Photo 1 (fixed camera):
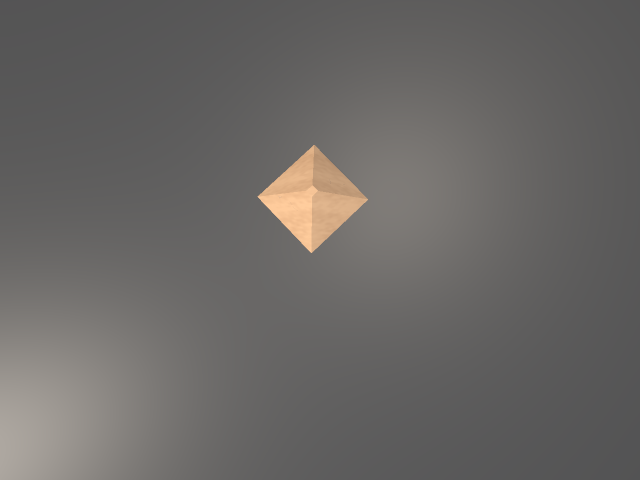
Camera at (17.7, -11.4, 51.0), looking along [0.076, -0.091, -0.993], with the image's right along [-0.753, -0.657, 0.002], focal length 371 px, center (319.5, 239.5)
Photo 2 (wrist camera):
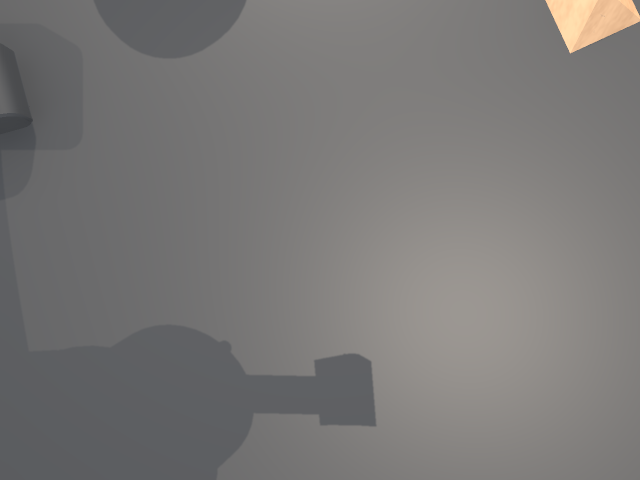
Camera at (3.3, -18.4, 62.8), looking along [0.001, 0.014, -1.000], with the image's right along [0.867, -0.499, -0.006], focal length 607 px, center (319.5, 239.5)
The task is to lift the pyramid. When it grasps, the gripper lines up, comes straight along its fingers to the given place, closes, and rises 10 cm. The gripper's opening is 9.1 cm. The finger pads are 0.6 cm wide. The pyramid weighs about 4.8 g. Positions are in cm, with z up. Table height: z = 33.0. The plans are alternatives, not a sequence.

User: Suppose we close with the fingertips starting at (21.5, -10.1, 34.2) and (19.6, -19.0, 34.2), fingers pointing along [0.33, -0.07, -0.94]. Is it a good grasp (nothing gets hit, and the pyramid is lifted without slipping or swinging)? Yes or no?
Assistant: No

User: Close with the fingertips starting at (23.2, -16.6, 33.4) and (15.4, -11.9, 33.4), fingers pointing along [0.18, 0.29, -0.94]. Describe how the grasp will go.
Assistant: It slips out of the fingers as they lift.
